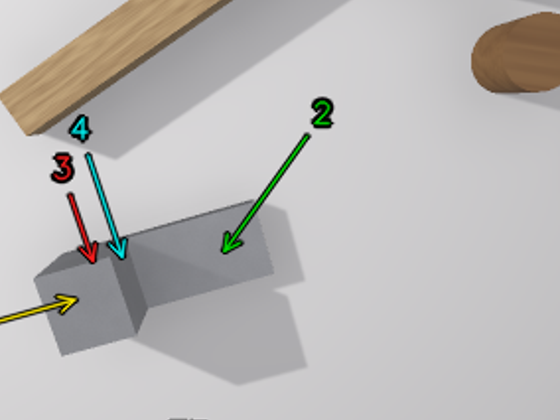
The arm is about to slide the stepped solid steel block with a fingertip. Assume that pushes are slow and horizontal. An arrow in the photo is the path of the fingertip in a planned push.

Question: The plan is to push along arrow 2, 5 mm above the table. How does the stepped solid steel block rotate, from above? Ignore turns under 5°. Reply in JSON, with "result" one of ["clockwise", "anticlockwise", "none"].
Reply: {"result": "clockwise"}
